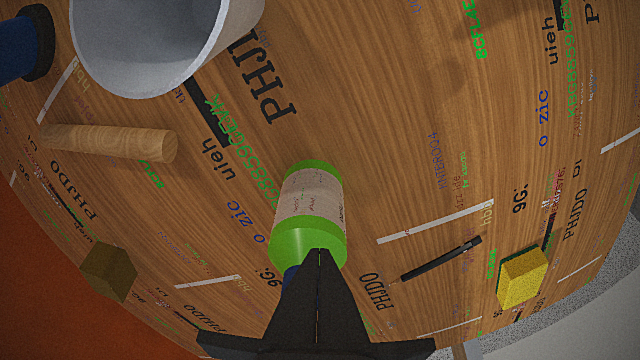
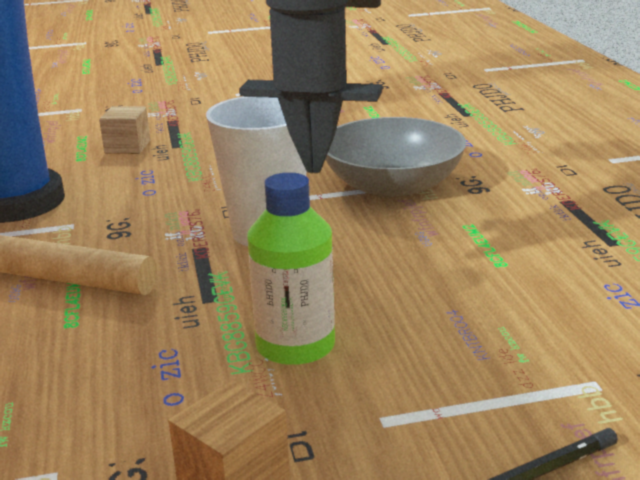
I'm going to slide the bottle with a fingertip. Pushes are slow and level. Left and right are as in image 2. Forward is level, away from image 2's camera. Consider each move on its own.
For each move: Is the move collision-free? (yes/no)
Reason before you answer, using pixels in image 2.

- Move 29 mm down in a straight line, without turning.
Path of the gripper's tip: [313, 172] to [315, 211]
Height above the table: 111 mm to 82 mm
Nothing is in the way.
Answer: yes

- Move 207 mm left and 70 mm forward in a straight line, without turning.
Path of the gripper's tip: [313, 172] to [35, 143]
Height above the table: 111 mm to 111 mm
Nothing is in the way.
Answer: yes

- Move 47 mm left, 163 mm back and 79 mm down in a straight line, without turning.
Path of the gripper's tip: [313, 172] to [230, 425]
Height above the table: 111 mm to 32 mm
After 22 mm, a finger hits the bottle at [291, 172].
Answer: no
